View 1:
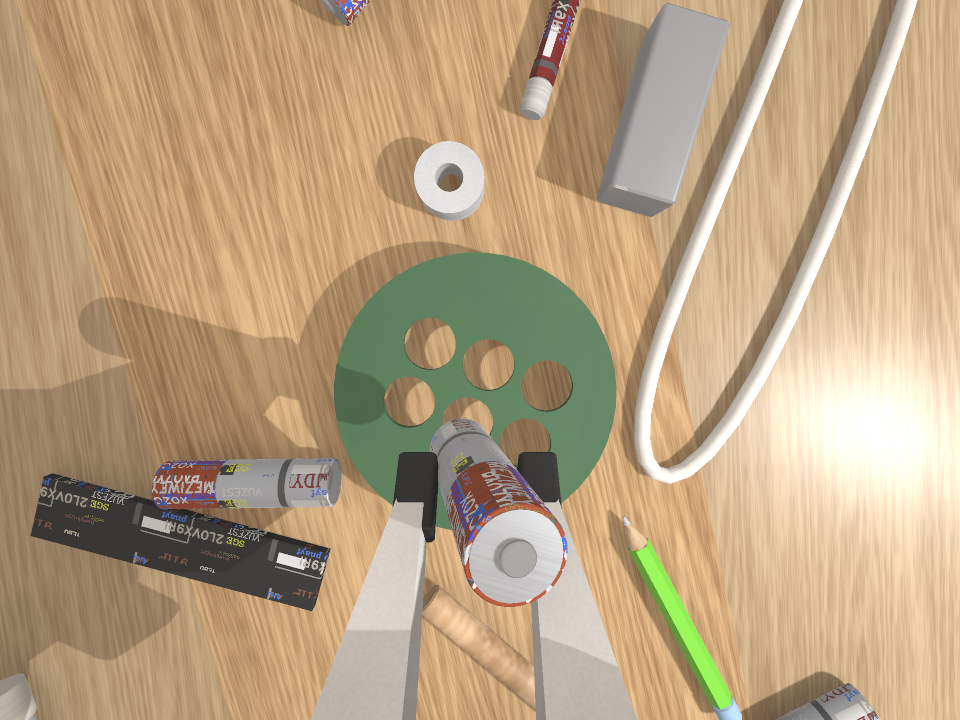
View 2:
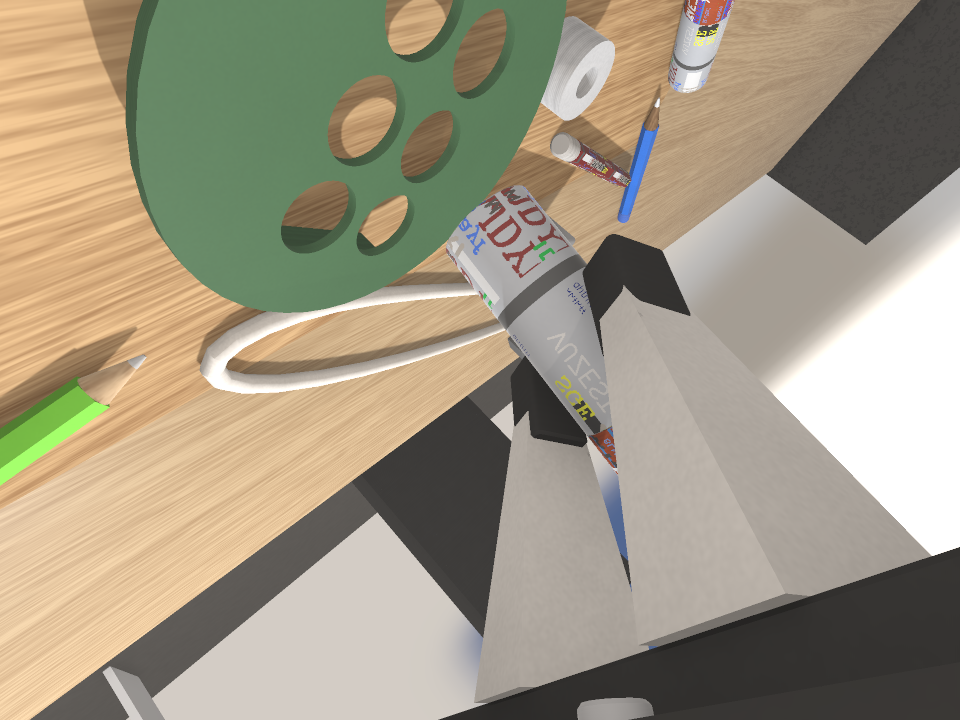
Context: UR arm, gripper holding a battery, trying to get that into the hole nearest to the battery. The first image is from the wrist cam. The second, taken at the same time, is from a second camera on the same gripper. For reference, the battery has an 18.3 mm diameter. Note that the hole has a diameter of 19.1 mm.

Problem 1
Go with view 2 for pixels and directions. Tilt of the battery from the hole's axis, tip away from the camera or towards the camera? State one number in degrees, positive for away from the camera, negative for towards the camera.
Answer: -6

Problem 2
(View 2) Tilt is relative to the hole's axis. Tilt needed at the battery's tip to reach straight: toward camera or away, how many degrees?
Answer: Away, 6°

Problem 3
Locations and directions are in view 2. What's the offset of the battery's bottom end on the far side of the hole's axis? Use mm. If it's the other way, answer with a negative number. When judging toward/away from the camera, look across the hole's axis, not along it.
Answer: -1

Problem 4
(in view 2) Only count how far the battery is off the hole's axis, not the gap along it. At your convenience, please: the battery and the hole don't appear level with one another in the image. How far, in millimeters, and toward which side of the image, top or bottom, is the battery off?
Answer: Toward the top, 1 mm

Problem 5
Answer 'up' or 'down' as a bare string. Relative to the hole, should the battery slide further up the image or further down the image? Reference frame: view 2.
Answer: down

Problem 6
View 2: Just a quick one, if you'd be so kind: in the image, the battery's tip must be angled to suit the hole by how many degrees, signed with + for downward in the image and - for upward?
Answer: +10°

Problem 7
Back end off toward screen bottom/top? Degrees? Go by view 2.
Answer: Toward screen bottom, 10°
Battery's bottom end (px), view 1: (460, 448)
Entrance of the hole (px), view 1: (467, 423)
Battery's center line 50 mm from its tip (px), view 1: (497, 518)
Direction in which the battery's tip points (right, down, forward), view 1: [-0.20, -0.09, 0.98]
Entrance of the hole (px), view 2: (368, 123)
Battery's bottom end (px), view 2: (485, 220)
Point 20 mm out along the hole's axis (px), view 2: (435, 183)
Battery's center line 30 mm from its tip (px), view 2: (588, 351)
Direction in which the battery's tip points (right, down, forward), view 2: [-0.60, -0.79, 0.11]
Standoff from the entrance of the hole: 33 mm
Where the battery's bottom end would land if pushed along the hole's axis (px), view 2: (369, 118)
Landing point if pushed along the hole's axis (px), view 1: (464, 423)

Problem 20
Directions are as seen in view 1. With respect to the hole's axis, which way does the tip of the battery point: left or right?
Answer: Left

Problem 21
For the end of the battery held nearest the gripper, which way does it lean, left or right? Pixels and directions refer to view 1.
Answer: right

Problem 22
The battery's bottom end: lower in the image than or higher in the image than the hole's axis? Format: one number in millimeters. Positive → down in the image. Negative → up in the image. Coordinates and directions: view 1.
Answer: 0
